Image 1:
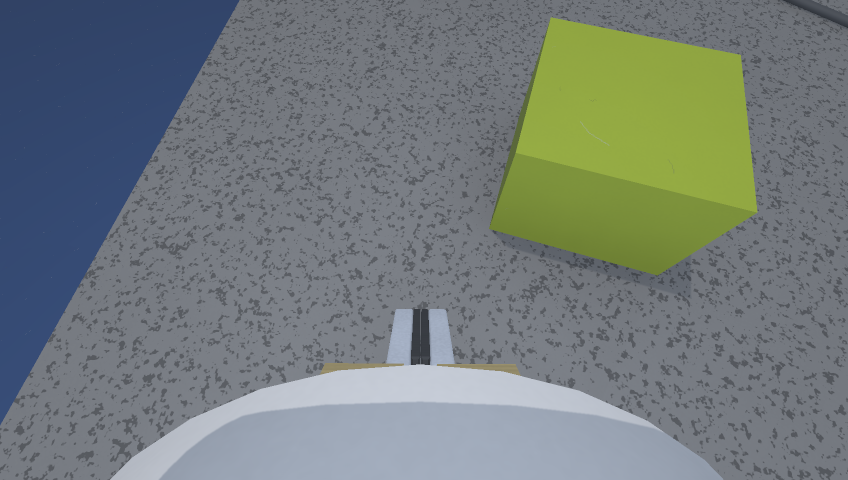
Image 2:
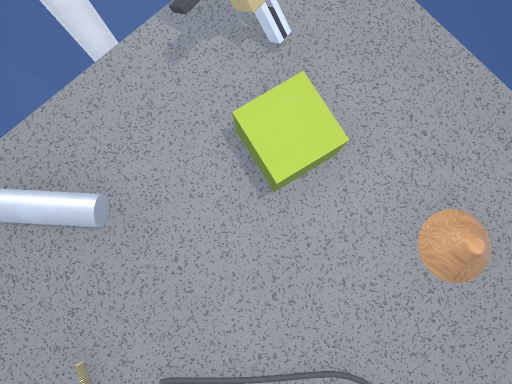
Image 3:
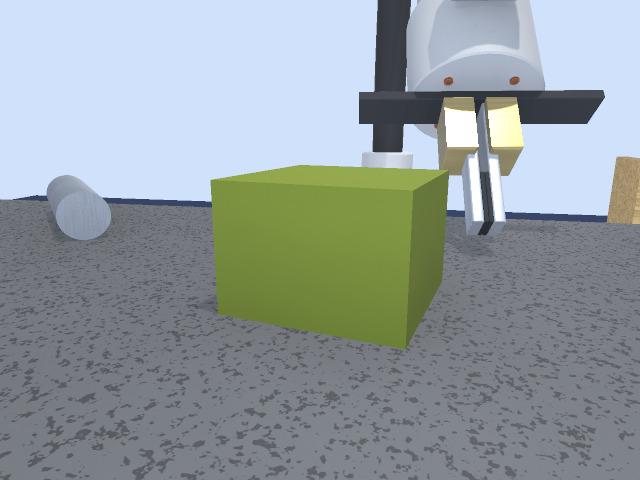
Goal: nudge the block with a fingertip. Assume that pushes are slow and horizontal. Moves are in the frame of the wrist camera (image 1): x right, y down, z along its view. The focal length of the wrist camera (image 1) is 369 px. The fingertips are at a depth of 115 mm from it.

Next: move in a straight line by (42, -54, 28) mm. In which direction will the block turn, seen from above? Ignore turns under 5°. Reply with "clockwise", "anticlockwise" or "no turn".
clockwise

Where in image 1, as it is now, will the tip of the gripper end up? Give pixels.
(530, 173)

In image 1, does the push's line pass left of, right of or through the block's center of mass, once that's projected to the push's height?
Left of it

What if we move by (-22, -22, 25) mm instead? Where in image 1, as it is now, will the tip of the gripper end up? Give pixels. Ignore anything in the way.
(363, 256)

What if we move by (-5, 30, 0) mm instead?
(404, 427)
